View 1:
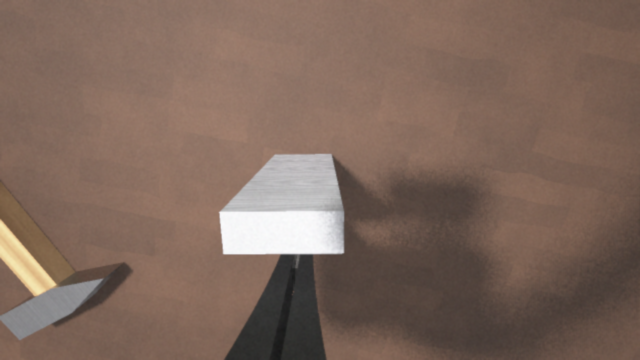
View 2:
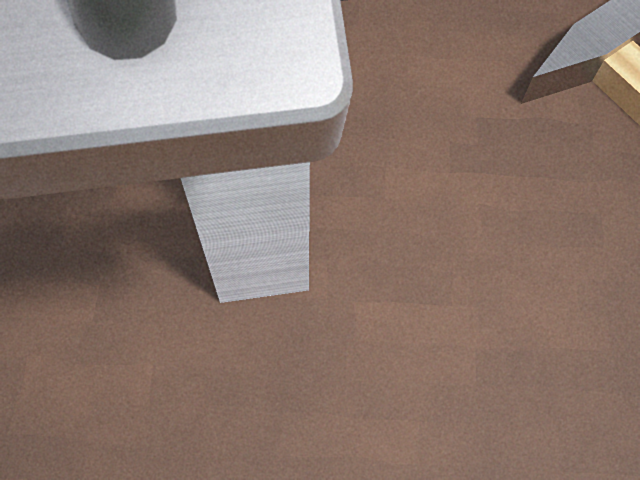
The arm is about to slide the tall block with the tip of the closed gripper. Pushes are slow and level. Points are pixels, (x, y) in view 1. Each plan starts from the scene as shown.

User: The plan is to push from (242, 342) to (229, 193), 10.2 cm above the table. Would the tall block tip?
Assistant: Yes

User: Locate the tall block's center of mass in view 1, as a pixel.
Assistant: (296, 186)

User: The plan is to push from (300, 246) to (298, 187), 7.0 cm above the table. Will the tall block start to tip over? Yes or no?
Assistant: Yes
